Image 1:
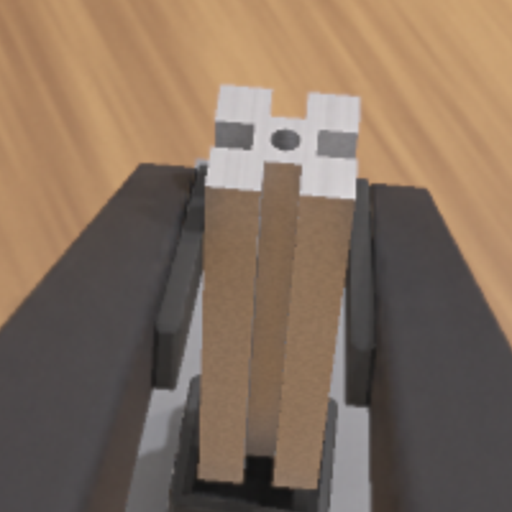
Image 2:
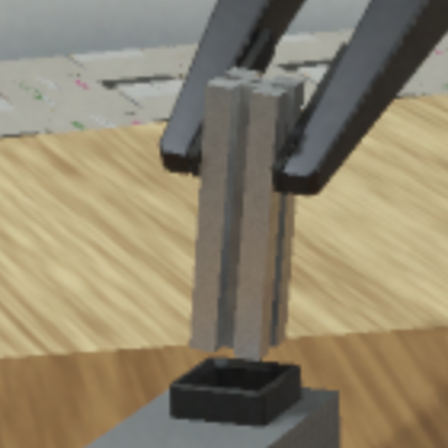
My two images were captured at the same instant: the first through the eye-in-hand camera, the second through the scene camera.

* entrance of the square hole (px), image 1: (257, 448)
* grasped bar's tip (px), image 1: (262, 434)
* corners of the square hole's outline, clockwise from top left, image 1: (208, 391), (318, 410), (308, 509), (192, 489)
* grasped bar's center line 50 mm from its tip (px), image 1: (283, 170)
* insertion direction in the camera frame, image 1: [-0.16, 0.69, 0.70]
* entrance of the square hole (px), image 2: (235, 374)
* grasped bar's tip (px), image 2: (237, 343)
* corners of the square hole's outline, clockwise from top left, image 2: (184, 381), (216, 360), (285, 366), (255, 388)
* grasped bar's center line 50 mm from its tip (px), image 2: (254, 104)
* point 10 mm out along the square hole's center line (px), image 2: (234, 326)
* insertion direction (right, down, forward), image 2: [0.01, 0.96, 0.29]
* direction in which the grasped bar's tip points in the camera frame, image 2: [-0.09, 0.94, 0.33]
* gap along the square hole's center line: 6.0 mm
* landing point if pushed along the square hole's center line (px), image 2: (238, 372)
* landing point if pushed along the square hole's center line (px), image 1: (255, 458)
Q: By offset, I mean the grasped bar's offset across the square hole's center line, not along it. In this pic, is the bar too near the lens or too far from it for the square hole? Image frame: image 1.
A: Too near
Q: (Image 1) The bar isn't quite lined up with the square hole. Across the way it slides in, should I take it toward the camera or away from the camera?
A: away
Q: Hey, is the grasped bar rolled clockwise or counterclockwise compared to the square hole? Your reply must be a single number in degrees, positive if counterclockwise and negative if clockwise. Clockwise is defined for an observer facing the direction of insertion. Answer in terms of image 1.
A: 2
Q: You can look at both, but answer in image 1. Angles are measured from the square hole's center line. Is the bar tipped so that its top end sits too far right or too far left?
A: left
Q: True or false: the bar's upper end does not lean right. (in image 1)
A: true
